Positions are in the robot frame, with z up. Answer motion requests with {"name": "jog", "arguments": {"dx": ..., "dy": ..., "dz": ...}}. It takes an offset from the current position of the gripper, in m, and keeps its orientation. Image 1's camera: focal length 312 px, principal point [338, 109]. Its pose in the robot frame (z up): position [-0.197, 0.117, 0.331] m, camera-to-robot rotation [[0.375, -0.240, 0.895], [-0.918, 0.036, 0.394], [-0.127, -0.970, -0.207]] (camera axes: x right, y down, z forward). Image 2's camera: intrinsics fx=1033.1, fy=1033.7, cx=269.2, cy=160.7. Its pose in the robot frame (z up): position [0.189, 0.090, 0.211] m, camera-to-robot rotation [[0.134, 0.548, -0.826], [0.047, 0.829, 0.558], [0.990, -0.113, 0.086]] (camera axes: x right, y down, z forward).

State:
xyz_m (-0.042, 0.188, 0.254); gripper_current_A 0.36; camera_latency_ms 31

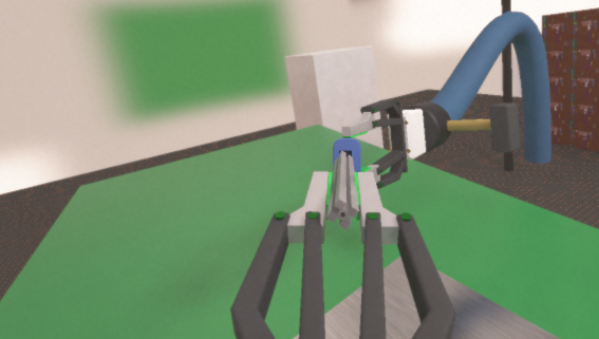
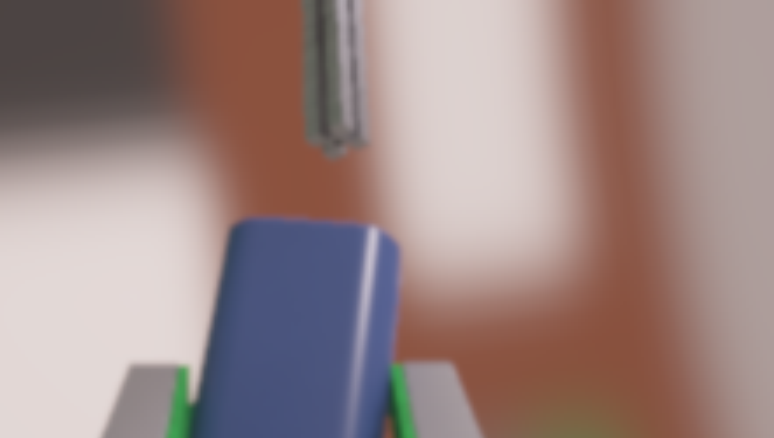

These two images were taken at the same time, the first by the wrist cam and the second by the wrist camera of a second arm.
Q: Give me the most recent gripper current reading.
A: 0.36 A
